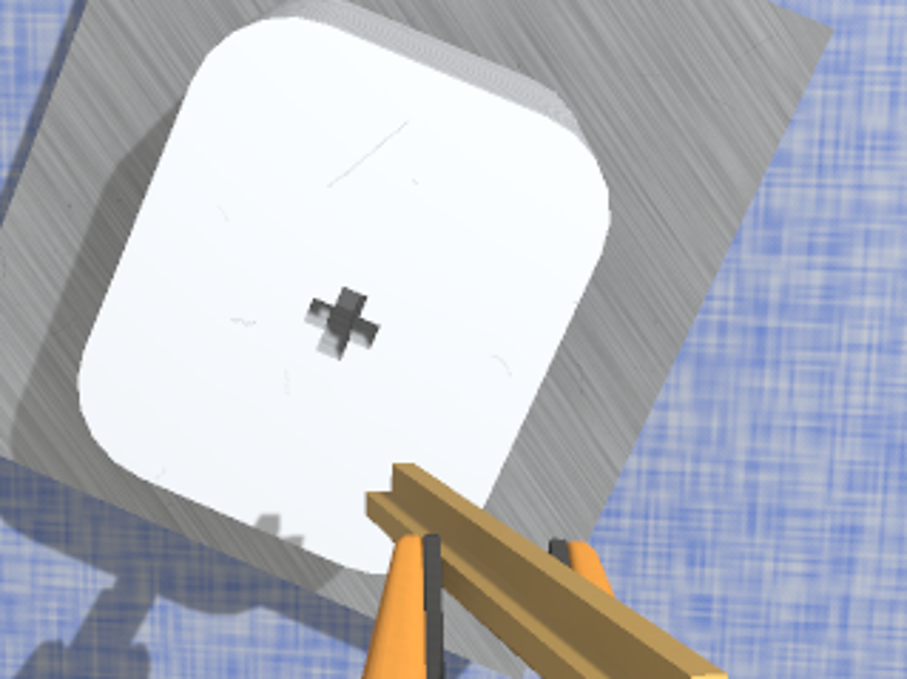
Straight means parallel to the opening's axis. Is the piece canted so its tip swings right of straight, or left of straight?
Left
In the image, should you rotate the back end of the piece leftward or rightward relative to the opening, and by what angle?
Leftward, 14°
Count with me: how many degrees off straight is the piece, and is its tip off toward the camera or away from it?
14 degrees, away from the camera.
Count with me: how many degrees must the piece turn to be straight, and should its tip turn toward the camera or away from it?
14 degrees, toward the camera.
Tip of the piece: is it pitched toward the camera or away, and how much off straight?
Away, 14°
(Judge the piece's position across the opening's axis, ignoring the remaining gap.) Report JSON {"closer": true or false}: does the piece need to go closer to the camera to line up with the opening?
{"closer": true}
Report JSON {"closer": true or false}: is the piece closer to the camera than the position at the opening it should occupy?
{"closer": false}
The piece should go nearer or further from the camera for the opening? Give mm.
Nearer, 6.9 mm.
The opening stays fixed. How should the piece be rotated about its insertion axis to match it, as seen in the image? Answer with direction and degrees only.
clockwise 22 degrees
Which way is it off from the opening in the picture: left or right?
Right
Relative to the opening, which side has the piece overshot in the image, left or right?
Right
